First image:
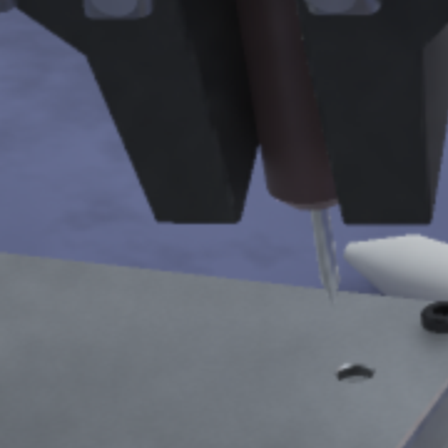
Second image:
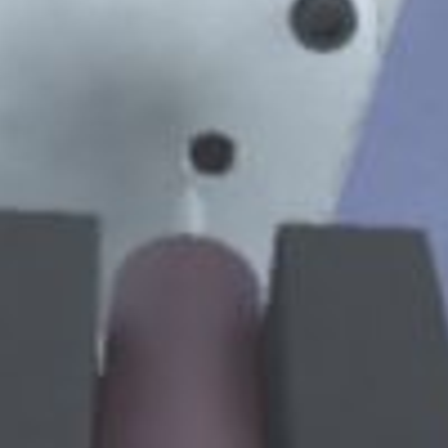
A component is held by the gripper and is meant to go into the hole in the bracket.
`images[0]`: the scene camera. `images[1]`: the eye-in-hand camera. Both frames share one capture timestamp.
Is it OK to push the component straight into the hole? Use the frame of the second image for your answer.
No. Swing the component's tail end 2° right and 6° to the near side, pivoting on its leading end. Shift the component 1.9 mm right and 1.2 mm to the far side. Then guide it straight in.

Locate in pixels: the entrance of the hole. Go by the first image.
(354, 372)

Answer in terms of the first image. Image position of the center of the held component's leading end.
(333, 303)

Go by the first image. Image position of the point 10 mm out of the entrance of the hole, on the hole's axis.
(348, 294)

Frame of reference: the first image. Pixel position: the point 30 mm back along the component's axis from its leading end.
(298, 67)

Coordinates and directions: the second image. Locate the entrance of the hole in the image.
(211, 156)

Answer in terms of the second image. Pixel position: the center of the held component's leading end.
(190, 184)

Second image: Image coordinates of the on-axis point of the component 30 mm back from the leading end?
(180, 423)

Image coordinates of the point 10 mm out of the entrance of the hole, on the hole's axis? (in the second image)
(215, 206)

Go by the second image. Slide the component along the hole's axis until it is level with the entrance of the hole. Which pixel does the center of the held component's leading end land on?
(188, 144)

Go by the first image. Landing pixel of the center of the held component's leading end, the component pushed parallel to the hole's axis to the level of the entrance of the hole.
(339, 368)

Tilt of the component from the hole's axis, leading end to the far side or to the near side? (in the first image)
far side

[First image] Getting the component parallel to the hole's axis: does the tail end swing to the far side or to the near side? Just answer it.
far side
